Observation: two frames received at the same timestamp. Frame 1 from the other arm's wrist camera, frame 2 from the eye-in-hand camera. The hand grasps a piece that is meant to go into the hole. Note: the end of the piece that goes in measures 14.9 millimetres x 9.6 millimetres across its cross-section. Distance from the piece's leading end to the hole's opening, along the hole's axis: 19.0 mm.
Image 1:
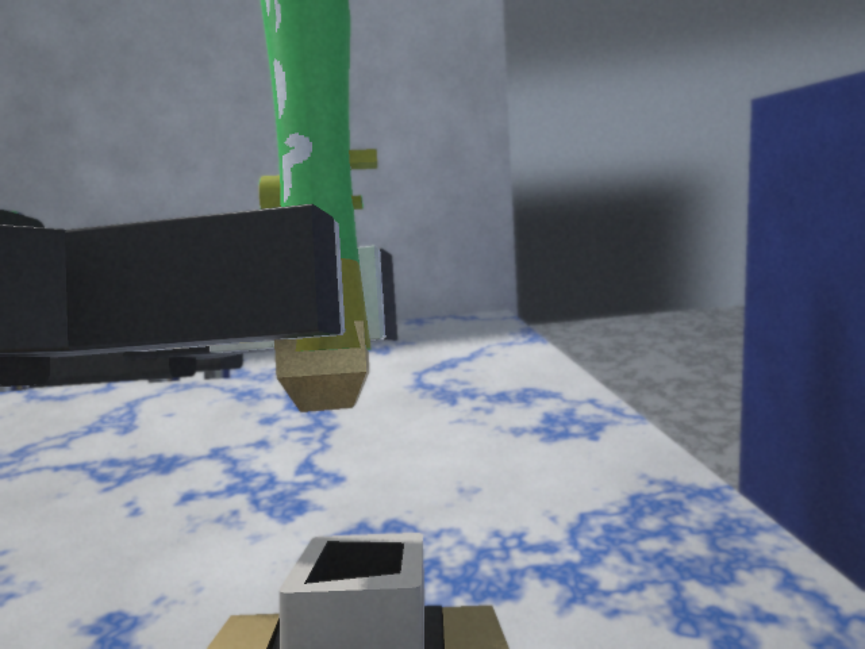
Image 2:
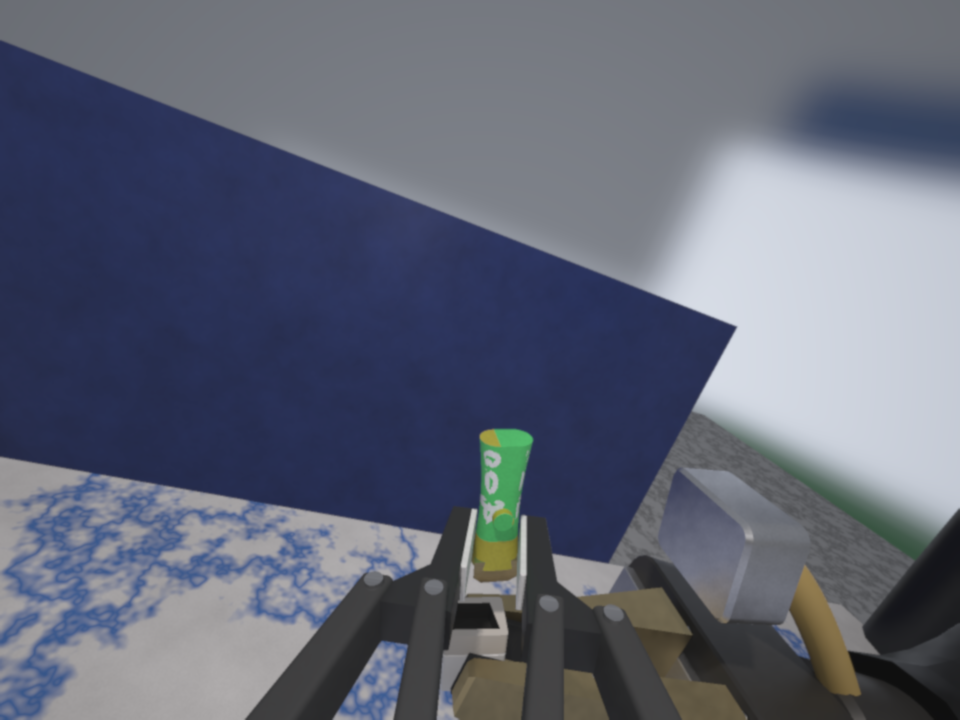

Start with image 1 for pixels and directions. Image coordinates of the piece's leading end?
[330, 408]
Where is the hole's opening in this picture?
[359, 558]
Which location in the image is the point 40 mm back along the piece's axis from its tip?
[311, 83]
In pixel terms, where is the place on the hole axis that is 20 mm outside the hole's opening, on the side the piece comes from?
[355, 397]
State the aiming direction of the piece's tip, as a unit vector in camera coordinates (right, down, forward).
[0.07, 1.00, -0.07]
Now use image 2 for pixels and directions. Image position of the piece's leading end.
[492, 574]
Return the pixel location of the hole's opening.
[474, 615]
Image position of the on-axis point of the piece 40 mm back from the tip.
[503, 466]
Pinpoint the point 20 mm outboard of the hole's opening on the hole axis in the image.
[479, 566]
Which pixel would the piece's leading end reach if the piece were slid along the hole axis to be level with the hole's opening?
[487, 621]
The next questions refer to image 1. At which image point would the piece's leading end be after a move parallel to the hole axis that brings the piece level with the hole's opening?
[334, 571]
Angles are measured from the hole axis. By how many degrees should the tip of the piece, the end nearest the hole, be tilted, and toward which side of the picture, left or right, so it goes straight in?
2° to the left
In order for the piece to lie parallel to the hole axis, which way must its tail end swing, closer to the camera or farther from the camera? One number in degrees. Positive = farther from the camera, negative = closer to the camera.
-1
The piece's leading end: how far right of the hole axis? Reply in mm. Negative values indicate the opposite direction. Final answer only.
-3.1
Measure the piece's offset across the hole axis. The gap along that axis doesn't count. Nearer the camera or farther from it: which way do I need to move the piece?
Farther from it.
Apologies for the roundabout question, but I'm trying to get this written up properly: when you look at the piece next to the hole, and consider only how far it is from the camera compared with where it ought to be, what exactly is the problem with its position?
It's too close to the camera
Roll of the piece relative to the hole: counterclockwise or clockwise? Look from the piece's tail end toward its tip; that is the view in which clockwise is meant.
Counterclockwise
